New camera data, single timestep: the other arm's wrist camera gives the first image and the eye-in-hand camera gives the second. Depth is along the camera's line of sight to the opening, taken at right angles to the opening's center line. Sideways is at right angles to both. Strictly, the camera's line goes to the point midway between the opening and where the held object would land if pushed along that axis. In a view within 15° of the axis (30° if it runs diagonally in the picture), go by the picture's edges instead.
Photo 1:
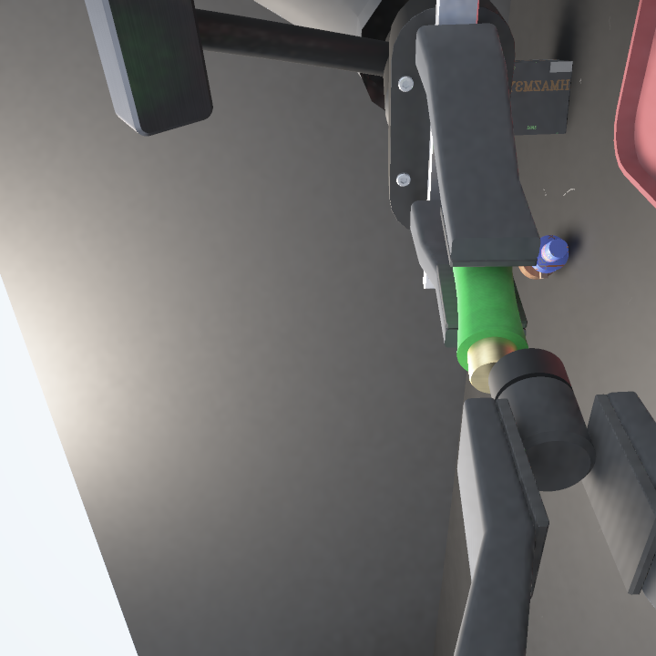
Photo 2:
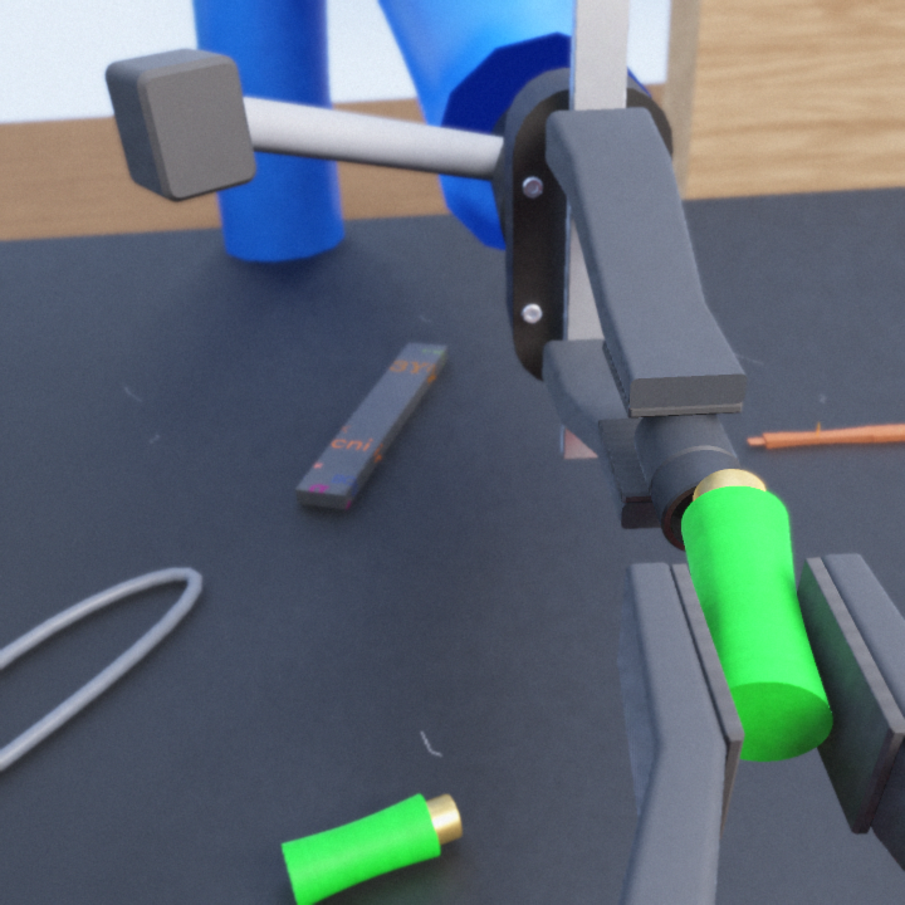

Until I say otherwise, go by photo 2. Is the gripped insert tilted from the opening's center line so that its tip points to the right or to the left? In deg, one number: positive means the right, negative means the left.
9.4
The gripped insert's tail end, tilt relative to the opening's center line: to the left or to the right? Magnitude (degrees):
9.4° left
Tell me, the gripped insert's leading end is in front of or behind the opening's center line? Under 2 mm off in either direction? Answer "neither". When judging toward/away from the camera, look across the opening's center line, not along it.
In front
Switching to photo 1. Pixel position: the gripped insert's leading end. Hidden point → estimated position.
(495, 378)
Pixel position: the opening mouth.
(526, 376)
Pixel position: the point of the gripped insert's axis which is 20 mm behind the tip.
(487, 310)
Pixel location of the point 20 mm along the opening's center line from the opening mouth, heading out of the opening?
(509, 318)
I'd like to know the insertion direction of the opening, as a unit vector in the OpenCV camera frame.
[-0.04, 0.59, -0.81]
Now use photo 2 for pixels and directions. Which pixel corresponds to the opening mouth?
(710, 518)
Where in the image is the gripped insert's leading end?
(729, 495)
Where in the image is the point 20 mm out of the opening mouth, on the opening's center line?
(747, 611)
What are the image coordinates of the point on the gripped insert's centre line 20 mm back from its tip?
(744, 592)
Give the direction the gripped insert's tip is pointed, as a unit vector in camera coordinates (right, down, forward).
[0.13, -0.61, 0.78]
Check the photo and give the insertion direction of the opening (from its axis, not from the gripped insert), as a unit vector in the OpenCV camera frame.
[-0.03, -0.57, 0.82]
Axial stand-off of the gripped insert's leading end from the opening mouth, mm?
1.5 mm
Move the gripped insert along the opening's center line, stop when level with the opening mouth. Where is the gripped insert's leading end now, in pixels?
(726, 489)
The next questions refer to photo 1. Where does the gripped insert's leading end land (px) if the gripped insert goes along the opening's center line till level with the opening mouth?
(496, 383)
